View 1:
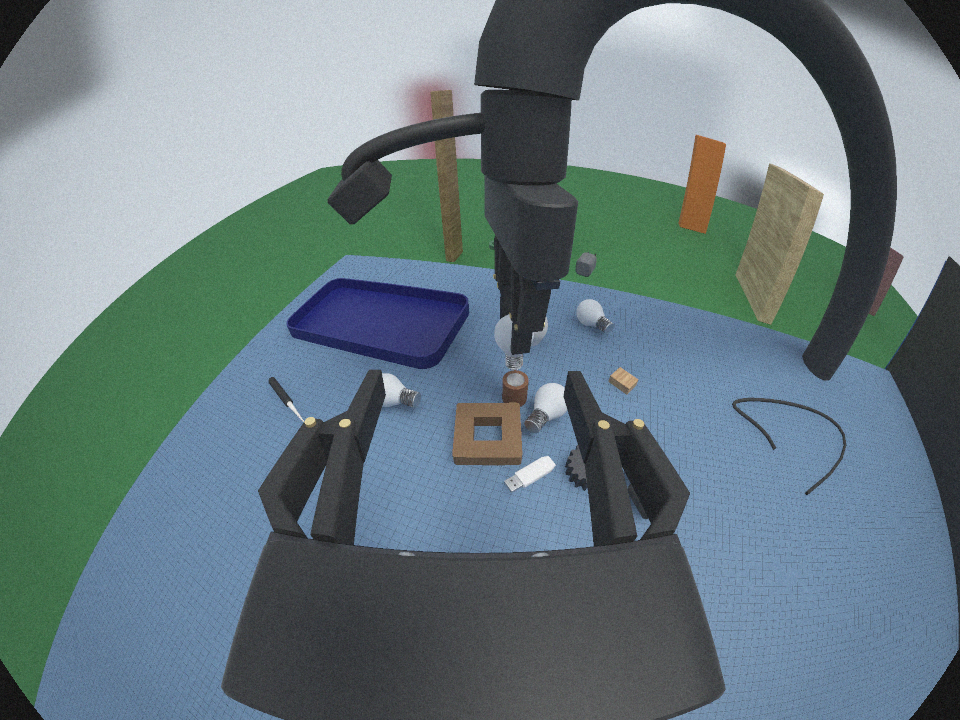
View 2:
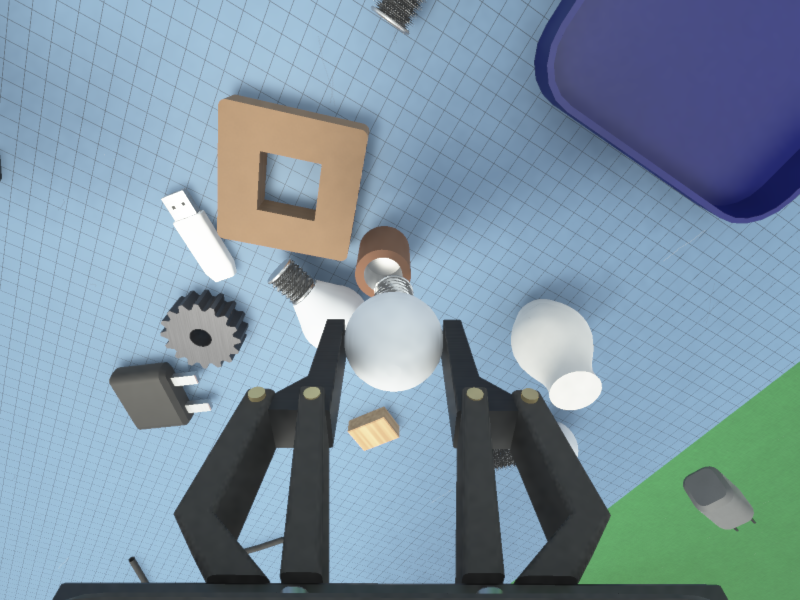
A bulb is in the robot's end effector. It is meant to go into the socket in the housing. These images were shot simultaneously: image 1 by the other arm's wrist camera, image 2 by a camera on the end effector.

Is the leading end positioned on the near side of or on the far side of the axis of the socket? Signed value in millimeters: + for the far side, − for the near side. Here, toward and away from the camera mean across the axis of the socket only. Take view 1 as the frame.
4.6
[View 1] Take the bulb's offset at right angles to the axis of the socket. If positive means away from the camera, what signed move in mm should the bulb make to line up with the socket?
-4.6 mm
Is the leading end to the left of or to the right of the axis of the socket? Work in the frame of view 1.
left
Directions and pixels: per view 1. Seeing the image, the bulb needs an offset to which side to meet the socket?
The right
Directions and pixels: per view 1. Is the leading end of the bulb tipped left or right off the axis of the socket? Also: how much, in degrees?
2° right
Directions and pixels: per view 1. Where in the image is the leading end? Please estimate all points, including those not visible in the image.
(514, 364)
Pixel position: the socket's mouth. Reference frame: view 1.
(515, 379)
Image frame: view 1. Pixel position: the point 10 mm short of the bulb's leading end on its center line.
(514, 356)
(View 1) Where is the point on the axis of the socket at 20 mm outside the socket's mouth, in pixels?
(516, 365)
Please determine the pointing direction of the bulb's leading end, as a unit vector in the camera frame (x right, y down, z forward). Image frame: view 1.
[0.08, 0.71, 0.70]
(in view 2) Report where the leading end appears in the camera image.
(393, 291)
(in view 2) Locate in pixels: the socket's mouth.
(383, 275)
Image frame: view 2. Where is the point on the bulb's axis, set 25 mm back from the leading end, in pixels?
(393, 322)
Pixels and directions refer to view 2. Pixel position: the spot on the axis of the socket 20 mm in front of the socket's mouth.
(382, 297)
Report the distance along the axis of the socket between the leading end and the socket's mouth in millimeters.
16.5 mm
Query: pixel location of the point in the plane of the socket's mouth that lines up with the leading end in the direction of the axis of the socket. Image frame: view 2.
(394, 274)
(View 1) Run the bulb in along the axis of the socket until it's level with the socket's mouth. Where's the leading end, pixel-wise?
(513, 376)
